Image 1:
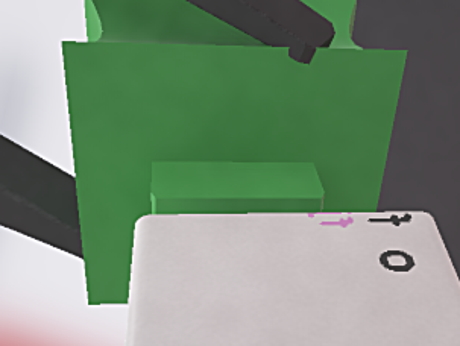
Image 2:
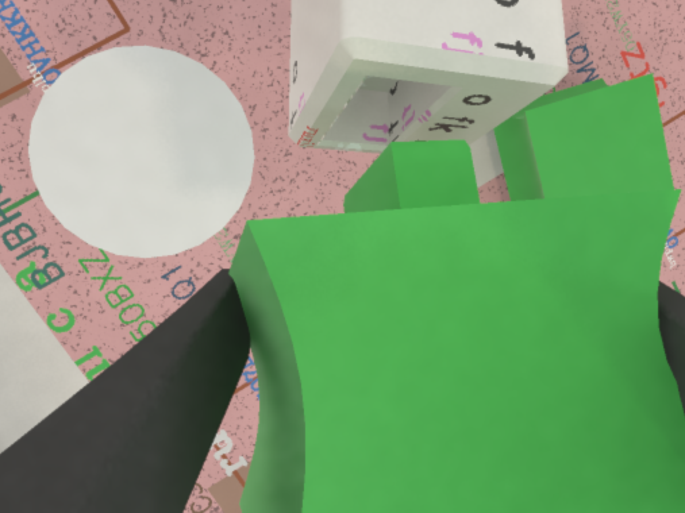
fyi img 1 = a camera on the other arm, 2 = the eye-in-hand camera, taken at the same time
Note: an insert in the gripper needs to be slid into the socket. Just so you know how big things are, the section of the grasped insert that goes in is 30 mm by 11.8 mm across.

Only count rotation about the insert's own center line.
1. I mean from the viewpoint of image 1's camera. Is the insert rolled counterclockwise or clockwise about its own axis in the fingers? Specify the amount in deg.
Counterclockwise, 17°
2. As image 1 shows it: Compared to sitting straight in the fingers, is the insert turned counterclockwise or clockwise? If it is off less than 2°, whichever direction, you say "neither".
Counterclockwise
